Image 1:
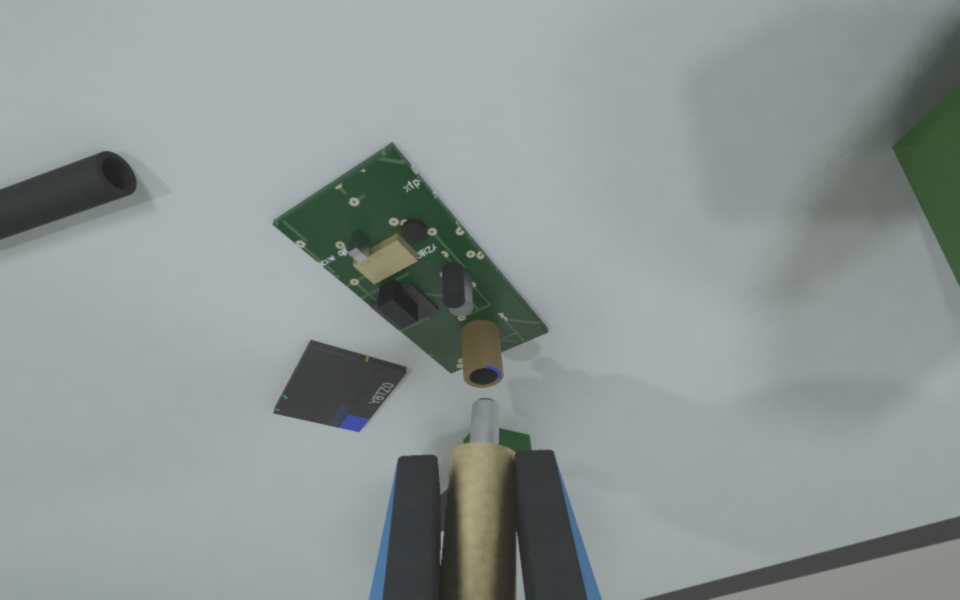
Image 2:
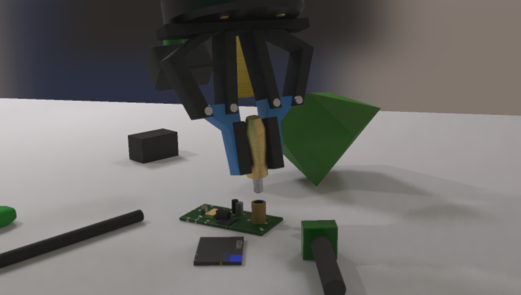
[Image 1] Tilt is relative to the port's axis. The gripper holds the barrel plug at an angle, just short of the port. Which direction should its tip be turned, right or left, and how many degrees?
Left, 6.6 degrees
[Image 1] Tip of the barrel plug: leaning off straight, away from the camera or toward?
Toward
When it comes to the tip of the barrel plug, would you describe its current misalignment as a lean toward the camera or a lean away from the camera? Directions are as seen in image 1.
Toward
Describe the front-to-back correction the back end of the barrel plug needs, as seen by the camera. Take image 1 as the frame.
Leaning toward the camera
